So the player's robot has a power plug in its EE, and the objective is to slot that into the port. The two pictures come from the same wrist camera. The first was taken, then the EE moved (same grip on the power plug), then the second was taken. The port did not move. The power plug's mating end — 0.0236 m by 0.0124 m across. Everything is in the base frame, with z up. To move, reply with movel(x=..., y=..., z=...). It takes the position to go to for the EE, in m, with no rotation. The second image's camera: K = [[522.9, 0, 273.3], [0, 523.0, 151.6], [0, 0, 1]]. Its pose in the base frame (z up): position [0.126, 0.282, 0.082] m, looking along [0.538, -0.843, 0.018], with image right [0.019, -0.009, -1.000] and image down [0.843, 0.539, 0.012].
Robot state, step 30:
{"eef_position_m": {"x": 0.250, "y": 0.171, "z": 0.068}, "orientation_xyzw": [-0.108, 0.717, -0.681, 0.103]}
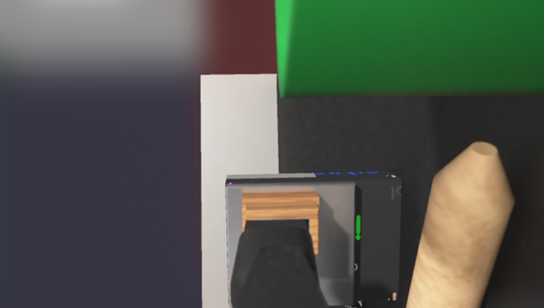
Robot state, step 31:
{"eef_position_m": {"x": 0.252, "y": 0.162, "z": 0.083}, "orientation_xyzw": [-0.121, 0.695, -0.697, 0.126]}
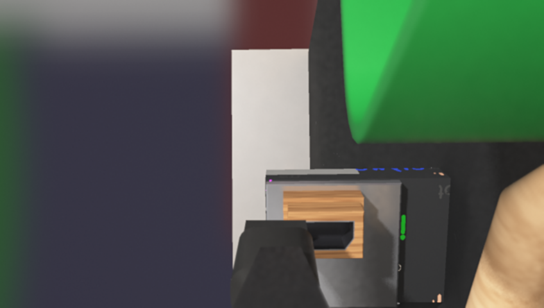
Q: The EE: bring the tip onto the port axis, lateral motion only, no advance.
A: movel(x=0.260, y=0.165, z=0.061)
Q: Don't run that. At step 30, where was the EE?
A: {"x": 0.250, "y": 0.171, "z": 0.068}
